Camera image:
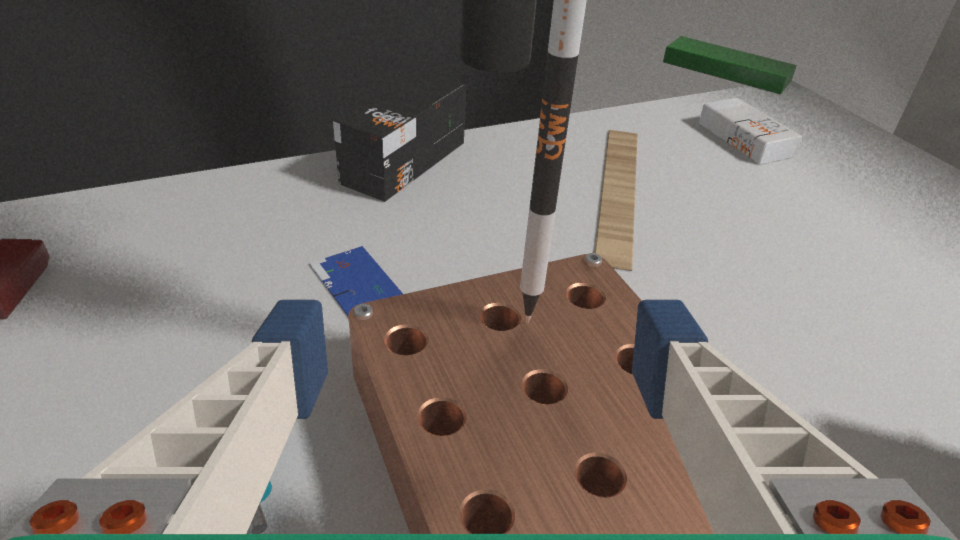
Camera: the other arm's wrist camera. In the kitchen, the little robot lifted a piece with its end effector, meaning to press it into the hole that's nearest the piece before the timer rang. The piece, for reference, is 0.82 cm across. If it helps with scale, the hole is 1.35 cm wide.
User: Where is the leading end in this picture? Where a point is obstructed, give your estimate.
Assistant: (527, 322)

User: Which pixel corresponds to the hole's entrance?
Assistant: (500, 316)

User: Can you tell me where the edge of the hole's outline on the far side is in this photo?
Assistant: (502, 304)

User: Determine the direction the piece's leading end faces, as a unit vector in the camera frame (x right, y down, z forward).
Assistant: [-0.05, 0.78, 0.62]

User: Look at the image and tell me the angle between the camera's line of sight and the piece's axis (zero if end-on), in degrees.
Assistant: 48°

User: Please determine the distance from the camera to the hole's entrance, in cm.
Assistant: 24.5 cm

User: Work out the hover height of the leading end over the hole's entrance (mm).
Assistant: 1.1 mm

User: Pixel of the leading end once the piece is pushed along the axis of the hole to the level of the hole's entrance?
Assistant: (527, 324)

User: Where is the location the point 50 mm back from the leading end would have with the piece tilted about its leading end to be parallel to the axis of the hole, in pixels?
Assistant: (543, 203)

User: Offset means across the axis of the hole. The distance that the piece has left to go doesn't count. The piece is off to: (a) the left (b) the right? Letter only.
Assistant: b

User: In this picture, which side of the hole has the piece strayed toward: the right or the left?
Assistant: It has strayed toward the right.

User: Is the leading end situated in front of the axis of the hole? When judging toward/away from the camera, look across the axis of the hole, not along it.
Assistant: Yes

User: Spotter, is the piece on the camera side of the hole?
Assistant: Yes
